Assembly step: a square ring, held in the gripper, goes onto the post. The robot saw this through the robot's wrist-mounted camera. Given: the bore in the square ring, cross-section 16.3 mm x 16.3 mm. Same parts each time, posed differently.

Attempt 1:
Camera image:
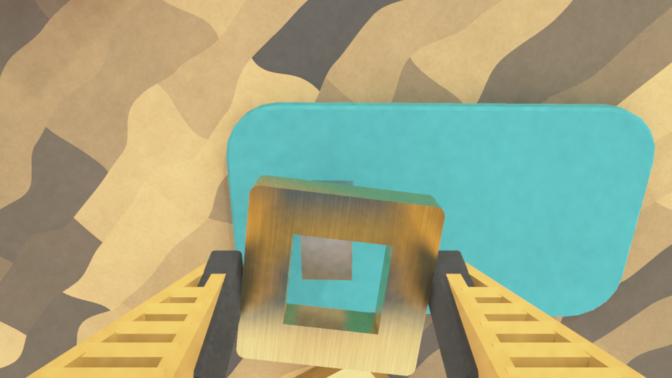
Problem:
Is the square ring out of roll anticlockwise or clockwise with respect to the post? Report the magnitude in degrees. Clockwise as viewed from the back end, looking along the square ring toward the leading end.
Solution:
clockwise, 7°

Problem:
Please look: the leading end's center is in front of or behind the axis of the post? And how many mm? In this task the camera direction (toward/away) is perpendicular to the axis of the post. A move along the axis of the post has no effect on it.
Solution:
behind, 0.1 mm

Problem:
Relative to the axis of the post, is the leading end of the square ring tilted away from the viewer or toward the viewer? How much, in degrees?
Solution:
away, 8°
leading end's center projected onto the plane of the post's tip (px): [337, 260]
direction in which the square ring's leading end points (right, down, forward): [0.00, -0.27, 0.96]
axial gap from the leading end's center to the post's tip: 2.6 mm

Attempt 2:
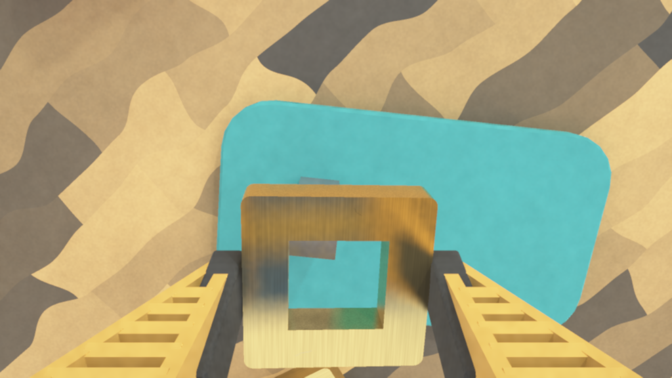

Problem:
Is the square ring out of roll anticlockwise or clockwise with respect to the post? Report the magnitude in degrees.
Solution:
anticlockwise, 4°

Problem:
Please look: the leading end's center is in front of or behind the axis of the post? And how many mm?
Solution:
behind, 2.7 mm

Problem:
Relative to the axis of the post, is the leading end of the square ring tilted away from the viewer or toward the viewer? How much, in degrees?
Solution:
toward, 1°
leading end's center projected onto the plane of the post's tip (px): [334, 249]
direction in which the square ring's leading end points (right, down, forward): [-0.08, -0.29, 0.95]
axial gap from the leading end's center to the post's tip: 8.3 mm

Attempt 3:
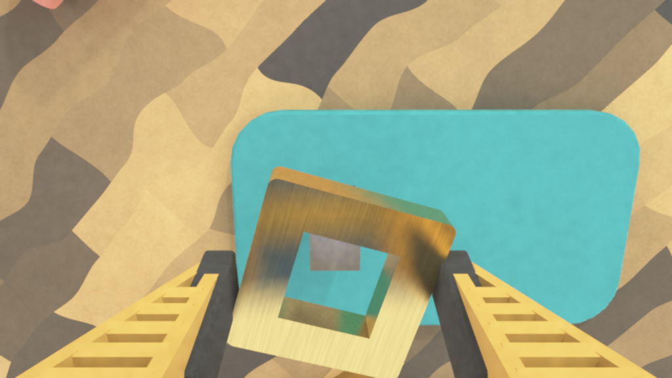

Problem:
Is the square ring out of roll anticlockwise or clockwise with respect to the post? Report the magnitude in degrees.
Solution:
clockwise, 17°

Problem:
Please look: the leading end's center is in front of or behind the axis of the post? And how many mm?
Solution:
behind, 2.2 mm

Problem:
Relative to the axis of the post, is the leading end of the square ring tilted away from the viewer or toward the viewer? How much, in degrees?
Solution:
toward, 3°
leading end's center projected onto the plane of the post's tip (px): [336, 258]
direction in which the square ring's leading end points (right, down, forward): [-0.05, -0.32, 0.95]
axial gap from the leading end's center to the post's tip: 3.9 mm

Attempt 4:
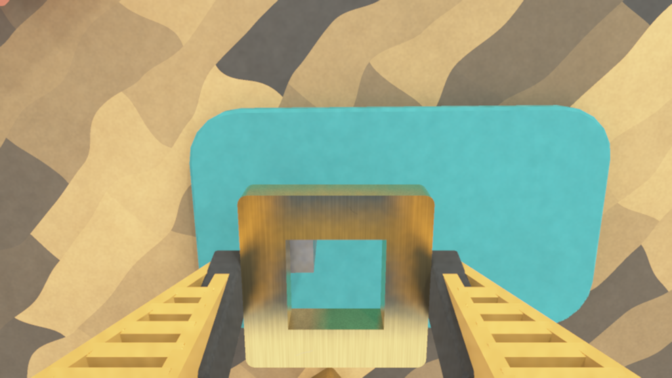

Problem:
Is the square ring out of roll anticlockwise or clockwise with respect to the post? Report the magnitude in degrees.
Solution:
0°

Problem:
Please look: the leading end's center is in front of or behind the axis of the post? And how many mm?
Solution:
behind, 2.2 mm

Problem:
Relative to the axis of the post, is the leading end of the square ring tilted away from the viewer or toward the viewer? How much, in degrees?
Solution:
0°
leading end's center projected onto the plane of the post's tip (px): [336, 265]
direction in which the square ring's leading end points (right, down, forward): [0.00, -0.27, 0.96]
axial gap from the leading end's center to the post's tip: 0.9 mm

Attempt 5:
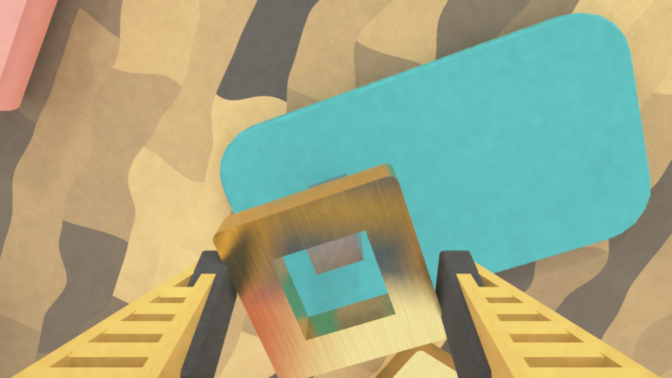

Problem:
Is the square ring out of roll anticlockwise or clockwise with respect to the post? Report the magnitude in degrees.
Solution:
0°

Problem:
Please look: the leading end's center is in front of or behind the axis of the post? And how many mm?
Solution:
behind, 2.0 mm

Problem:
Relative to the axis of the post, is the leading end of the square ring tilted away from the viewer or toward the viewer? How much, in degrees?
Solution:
0°
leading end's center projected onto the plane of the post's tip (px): [335, 256]
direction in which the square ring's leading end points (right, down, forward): [0.02, -0.33, 0.94]
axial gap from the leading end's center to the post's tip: 4.4 mm

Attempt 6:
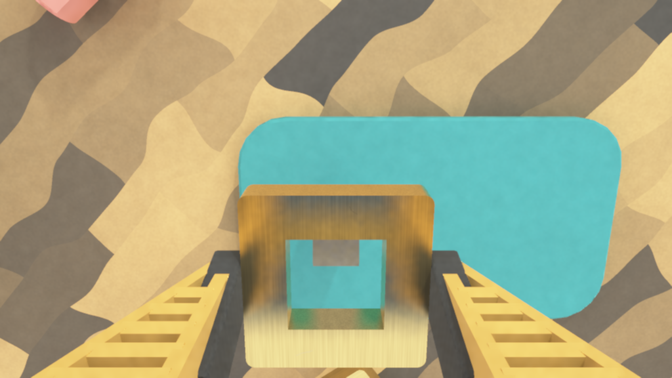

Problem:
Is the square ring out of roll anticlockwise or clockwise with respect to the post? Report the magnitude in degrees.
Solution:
0°

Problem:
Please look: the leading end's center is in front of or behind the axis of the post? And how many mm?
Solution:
0.0 mm

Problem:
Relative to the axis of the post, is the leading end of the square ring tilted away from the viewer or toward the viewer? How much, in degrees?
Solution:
0°
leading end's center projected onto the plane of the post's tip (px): [336, 244]
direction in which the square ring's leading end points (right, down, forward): [0.00, -0.27, 0.96]
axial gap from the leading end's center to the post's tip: 11.1 mm

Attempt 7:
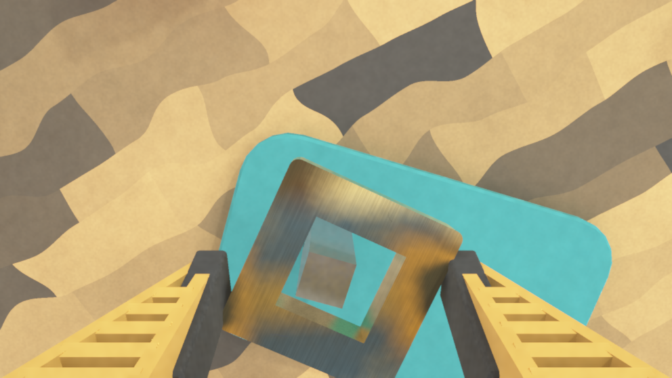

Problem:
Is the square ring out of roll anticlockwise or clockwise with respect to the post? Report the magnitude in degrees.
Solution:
clockwise, 8°

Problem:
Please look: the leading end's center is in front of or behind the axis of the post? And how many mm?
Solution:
in front, 4.3 mm

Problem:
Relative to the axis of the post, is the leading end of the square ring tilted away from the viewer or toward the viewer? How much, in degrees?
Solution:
away, 6°
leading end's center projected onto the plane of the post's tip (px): [338, 259]
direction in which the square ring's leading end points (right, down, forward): [-0.04, -0.12, 0.99]
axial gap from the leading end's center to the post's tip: 4.9 mm

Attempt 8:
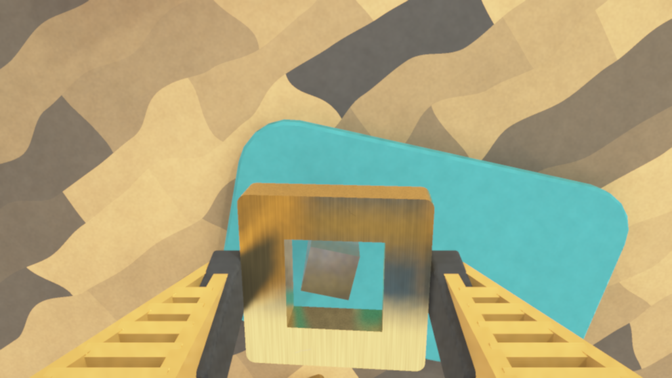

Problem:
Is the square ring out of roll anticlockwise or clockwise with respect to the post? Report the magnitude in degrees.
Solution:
anticlockwise, 13°

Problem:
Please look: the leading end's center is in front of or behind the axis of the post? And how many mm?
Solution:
in front, 3.3 mm

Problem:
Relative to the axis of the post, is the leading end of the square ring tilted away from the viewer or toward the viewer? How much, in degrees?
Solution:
away, 1°
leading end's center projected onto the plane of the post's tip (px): [337, 258]
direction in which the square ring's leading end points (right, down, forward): [0.08, -0.29, 0.95]
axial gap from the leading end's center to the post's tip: 3.9 mm
